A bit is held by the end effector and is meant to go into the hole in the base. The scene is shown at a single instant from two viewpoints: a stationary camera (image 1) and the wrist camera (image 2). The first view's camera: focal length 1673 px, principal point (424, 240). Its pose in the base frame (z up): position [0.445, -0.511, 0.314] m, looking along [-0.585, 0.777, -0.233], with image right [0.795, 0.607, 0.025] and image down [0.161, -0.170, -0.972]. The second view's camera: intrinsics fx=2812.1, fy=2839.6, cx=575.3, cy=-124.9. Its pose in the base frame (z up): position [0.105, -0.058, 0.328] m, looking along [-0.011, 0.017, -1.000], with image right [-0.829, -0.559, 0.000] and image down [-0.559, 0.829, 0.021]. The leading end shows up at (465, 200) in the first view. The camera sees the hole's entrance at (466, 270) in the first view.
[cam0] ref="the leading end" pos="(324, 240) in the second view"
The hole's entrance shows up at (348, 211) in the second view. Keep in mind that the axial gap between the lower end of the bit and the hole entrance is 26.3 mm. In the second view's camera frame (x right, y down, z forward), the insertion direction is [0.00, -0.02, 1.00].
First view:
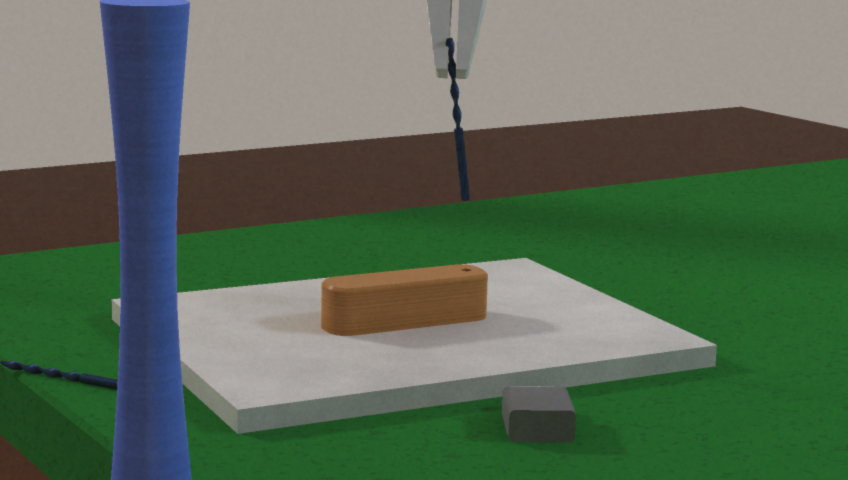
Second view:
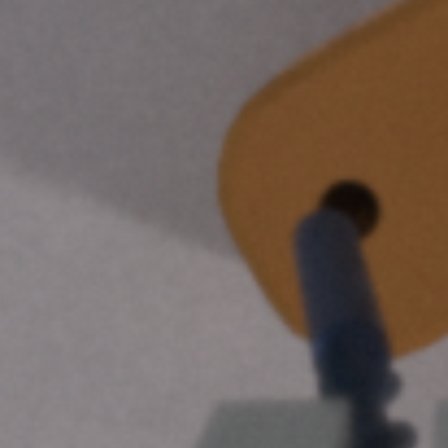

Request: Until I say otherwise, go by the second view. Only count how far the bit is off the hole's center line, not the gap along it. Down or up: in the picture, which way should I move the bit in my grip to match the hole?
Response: down
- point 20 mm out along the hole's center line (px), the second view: (317, 265)
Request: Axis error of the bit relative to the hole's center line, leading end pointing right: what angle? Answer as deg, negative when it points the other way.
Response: -8
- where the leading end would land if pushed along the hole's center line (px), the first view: (463, 271)
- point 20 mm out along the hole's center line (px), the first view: (468, 216)
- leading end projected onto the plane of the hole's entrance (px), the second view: (364, 173)
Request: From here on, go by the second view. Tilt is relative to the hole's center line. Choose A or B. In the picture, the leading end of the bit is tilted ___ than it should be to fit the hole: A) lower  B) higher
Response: B
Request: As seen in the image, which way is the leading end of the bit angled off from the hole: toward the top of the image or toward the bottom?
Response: top
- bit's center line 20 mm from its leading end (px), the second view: (345, 326)
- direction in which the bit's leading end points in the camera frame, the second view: [-0.13, -0.06, 0.99]
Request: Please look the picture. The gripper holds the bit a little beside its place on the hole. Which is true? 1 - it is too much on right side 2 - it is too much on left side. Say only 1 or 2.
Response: 1
